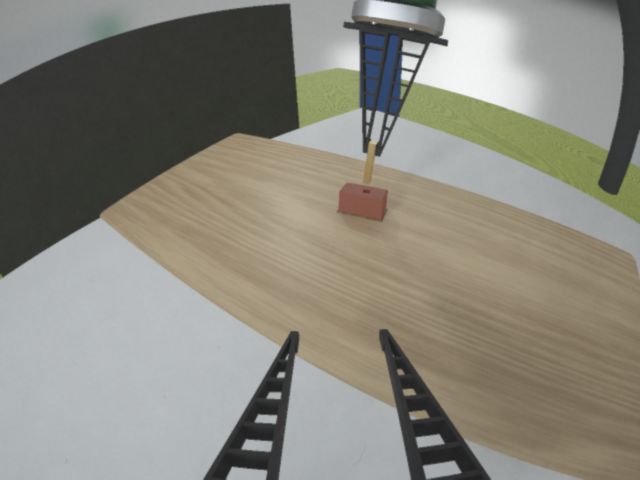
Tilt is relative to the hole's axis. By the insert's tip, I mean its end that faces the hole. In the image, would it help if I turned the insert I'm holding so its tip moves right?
Yes
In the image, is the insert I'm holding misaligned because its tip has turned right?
No
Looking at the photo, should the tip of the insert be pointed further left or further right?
It should be pointed further right.
